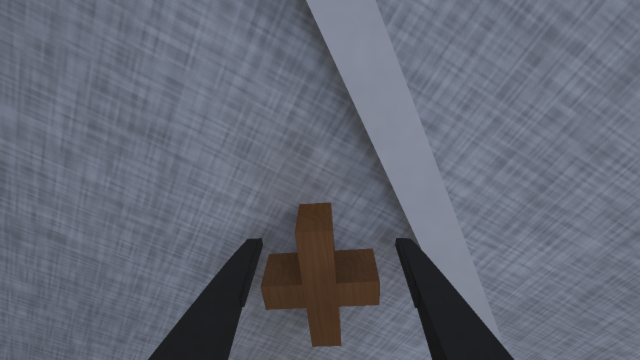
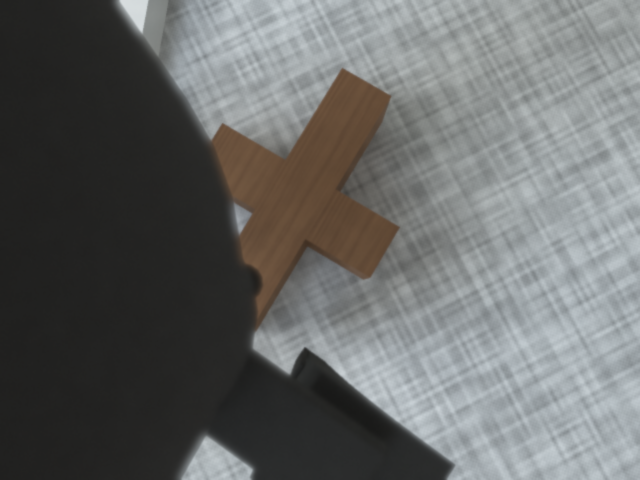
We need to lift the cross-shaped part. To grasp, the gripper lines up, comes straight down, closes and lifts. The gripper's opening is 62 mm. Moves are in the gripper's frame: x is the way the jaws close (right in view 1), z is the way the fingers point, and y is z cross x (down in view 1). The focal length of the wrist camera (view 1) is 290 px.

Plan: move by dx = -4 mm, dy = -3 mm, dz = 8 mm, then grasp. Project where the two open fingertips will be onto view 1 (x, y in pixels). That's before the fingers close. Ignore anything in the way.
[256, 225] and [383, 225]

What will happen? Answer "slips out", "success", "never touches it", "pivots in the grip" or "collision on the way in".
success

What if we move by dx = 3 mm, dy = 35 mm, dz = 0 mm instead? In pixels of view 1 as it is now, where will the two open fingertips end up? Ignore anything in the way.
[275, 295] and [394, 295]
